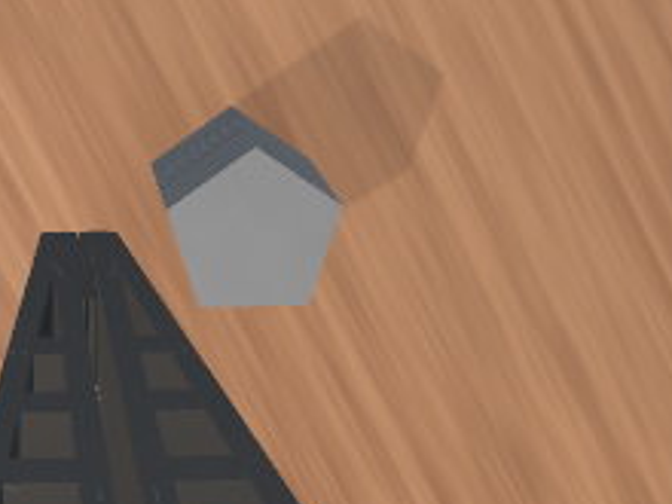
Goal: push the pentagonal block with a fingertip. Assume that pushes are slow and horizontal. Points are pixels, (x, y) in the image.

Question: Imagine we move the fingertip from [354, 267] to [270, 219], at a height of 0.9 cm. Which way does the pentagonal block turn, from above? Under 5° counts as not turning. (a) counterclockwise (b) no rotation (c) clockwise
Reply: b

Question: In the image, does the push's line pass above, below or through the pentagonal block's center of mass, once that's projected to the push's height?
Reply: Through it
